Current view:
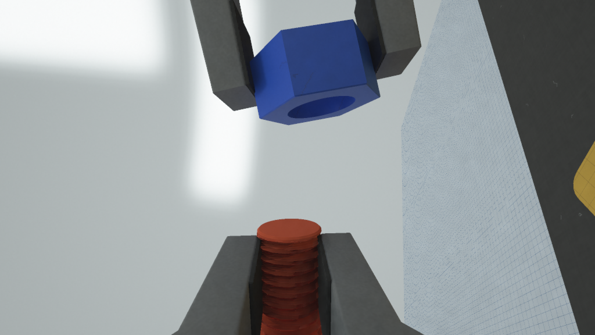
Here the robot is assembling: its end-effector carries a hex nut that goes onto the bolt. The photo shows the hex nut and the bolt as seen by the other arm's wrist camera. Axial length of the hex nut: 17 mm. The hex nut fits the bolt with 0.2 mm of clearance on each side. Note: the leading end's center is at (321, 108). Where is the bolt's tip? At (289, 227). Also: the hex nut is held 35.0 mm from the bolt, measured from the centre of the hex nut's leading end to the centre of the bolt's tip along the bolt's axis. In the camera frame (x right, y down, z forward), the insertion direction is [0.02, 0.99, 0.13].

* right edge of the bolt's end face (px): (319, 226)
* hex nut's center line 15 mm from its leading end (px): (311, 59)
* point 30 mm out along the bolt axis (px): (287, 125)
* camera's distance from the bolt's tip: 9.6 cm
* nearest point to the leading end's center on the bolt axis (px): (286, 107)
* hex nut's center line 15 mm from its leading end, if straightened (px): (320, 55)

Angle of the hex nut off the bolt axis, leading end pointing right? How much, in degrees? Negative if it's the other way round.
10.9

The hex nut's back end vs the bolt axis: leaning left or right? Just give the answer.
left

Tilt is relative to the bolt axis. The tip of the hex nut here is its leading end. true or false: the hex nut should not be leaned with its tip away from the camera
false

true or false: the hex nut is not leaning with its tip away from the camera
true

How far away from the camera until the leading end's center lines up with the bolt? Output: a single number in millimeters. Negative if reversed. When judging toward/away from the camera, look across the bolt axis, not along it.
-3.8

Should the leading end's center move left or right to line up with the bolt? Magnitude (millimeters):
left, 10.0 mm

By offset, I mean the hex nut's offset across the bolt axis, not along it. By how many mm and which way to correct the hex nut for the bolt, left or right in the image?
10.0 mm left
